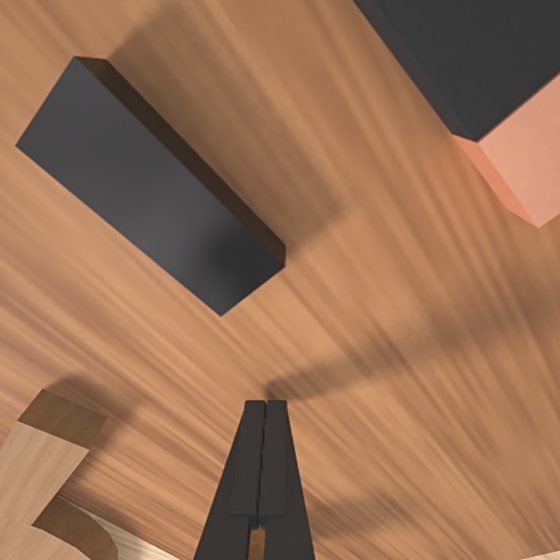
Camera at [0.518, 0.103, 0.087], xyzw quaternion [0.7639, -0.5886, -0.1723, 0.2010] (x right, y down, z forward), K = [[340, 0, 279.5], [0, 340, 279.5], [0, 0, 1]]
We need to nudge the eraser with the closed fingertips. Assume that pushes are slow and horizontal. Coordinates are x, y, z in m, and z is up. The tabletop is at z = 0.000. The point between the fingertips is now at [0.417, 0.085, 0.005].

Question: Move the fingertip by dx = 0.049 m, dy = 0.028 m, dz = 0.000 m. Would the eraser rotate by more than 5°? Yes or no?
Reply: No
